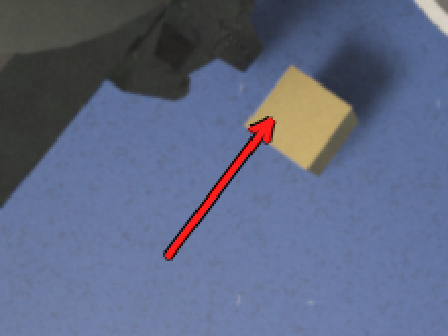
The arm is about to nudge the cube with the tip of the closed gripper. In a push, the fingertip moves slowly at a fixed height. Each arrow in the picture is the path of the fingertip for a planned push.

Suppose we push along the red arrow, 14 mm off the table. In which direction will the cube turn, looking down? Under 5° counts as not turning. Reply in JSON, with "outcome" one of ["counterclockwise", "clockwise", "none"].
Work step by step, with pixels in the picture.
The push goes from [168, 255] to [269, 121].
In the picture, it goes mostly up.
The center of mass is at [305, 123].
The push's line passes left of the center of mass.
Pushing up, left of the center of mass, turns it clockwise.
Answer: {"outcome": "clockwise"}
